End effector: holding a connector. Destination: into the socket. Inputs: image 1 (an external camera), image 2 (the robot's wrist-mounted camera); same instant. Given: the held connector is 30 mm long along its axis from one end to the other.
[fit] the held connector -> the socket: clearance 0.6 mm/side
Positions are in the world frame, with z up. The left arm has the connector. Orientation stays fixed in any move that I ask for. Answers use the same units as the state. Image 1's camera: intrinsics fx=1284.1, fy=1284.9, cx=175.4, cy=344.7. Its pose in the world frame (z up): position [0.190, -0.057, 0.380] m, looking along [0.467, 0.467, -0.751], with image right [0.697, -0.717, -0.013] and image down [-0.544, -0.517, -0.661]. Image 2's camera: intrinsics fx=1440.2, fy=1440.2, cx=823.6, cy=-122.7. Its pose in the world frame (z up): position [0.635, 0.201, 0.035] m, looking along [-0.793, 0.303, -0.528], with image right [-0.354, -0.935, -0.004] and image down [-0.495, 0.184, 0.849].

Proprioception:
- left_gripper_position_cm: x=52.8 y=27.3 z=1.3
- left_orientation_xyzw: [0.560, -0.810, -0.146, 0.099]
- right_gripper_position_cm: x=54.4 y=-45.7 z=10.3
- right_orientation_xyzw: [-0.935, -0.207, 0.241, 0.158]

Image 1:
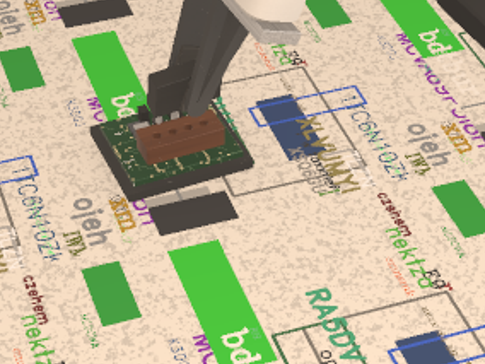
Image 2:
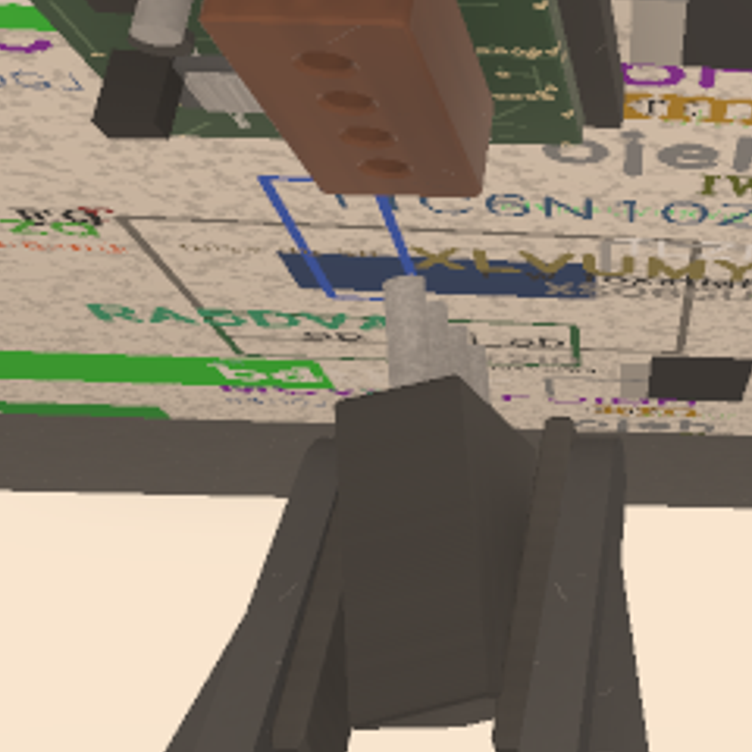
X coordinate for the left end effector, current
52.8 cm

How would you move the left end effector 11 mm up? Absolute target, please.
x=52.8 y=27.3 z=2.4

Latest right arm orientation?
[-0.935, -0.207, 0.241, 0.158]
